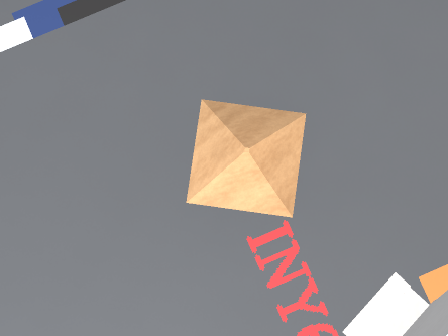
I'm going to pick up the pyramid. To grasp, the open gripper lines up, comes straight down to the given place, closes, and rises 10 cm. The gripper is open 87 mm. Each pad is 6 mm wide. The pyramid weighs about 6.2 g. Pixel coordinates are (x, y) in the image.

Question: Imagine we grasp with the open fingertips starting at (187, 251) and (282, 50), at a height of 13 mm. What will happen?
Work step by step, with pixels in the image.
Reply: Way in: clear.
The fingers overlap it by 3 mm from their tips.
They meet a corner or a slope.
That's too steep for friction to hold.
Answer: It slips out of the fingers as they lift.
